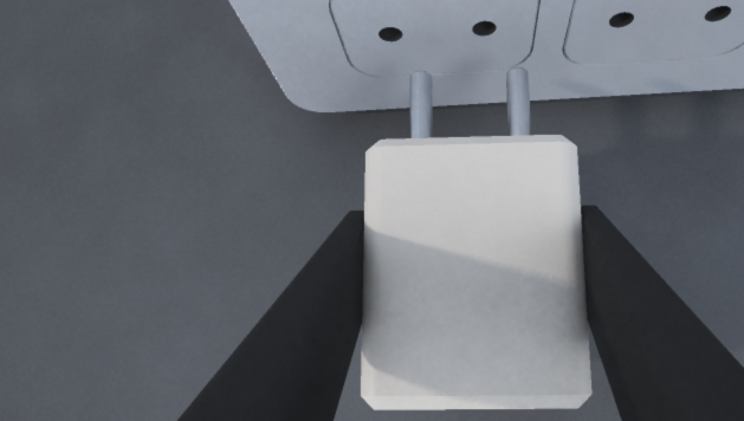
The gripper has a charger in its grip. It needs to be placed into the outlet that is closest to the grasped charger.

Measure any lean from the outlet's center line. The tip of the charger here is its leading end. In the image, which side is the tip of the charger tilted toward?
Right
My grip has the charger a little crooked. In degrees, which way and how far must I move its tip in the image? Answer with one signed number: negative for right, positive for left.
1.7°
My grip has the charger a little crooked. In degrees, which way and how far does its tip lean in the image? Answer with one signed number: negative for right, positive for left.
-1.7°
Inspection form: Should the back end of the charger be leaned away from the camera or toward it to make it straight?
The back end should be leaned 3.8° toward the camera.
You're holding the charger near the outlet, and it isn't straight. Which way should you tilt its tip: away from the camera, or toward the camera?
away
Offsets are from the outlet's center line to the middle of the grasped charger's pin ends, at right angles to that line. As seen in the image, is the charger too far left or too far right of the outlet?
Too far right
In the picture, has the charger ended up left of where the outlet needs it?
No
